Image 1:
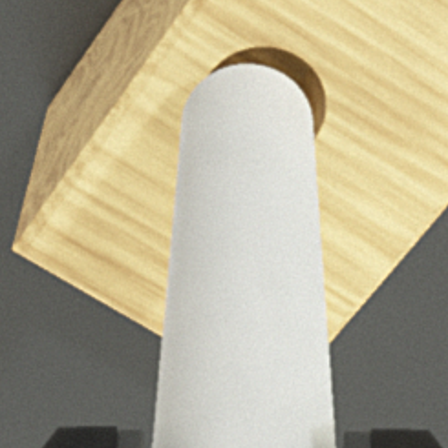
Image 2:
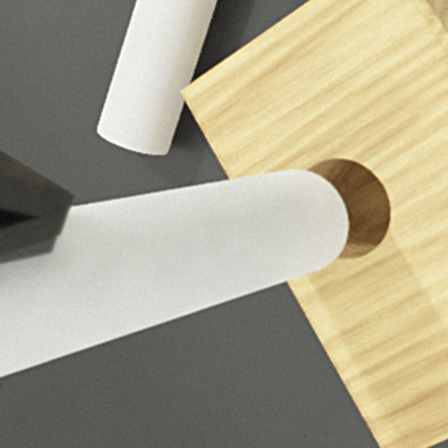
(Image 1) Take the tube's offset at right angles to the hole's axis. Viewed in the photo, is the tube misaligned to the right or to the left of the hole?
Left
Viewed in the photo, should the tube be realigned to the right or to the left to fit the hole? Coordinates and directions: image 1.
Right
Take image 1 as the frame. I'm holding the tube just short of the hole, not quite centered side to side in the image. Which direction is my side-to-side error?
Leftward.
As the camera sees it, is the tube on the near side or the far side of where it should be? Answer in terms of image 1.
the near side
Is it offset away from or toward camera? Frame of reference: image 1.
Toward
